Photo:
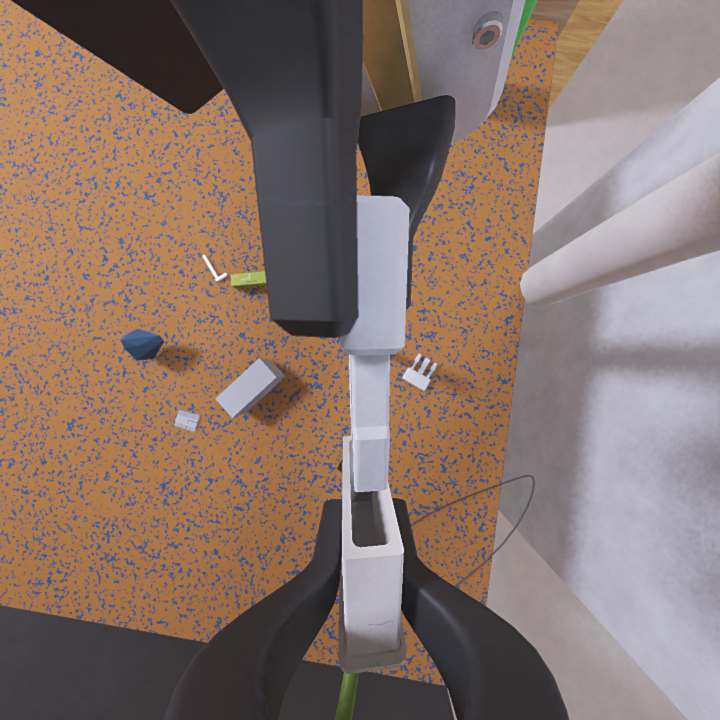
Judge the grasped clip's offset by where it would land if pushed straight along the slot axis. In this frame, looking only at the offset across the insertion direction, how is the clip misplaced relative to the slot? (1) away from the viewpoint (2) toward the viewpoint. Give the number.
2
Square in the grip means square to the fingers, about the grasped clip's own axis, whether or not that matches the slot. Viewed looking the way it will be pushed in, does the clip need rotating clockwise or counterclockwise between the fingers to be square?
clockwise
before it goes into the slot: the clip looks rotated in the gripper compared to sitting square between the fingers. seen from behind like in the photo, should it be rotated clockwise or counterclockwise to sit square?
clockwise
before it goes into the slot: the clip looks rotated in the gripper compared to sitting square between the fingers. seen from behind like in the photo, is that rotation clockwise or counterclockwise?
counterclockwise
